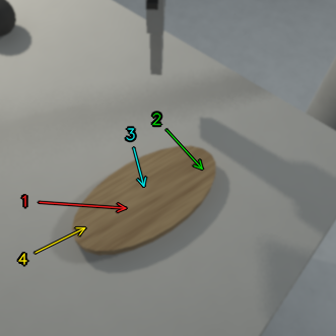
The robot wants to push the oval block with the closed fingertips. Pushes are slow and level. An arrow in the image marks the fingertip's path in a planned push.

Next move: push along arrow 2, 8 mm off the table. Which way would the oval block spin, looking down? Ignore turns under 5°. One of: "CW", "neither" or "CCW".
CW
